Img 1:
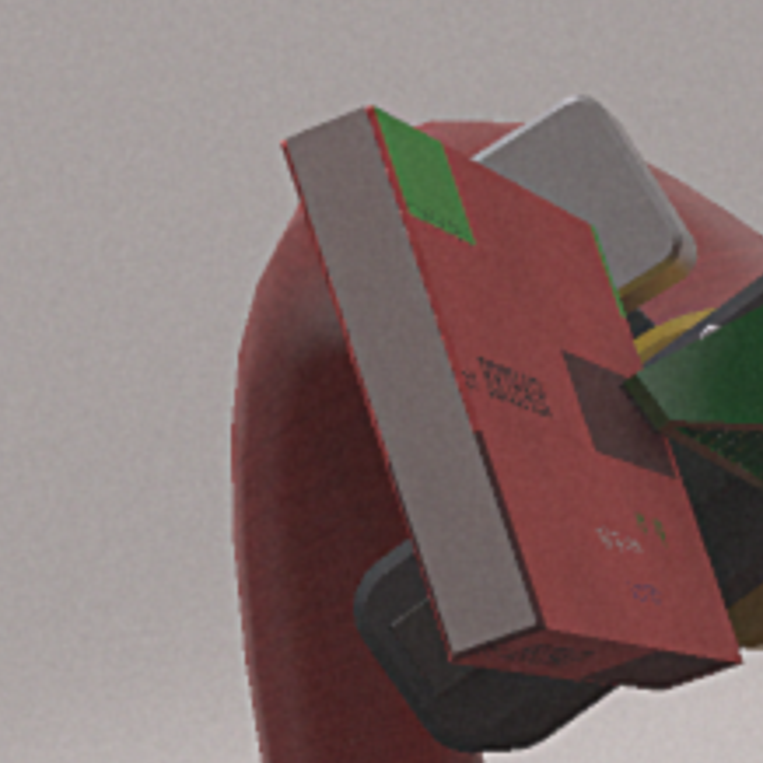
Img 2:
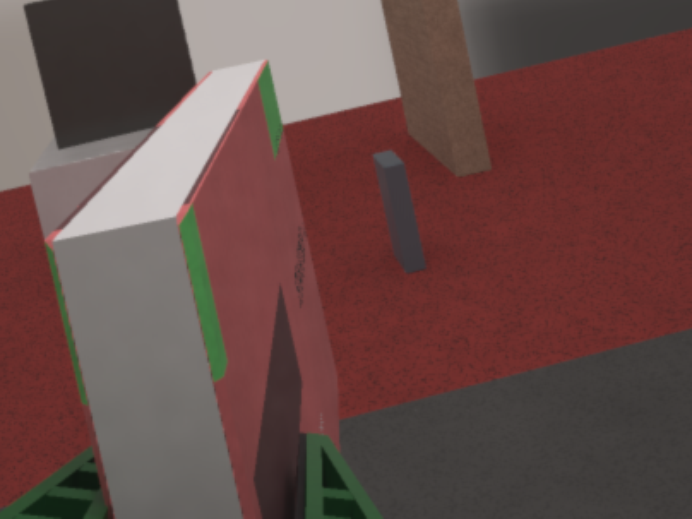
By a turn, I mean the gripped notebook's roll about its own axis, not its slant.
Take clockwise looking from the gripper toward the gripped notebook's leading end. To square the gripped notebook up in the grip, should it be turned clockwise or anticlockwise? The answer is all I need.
Clockwise
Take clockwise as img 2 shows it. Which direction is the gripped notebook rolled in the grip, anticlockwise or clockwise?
Anticlockwise
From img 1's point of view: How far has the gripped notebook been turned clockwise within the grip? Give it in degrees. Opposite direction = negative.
17
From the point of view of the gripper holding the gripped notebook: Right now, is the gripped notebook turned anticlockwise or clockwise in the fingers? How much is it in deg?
Anticlockwise, 17°
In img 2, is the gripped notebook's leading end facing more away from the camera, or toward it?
Away
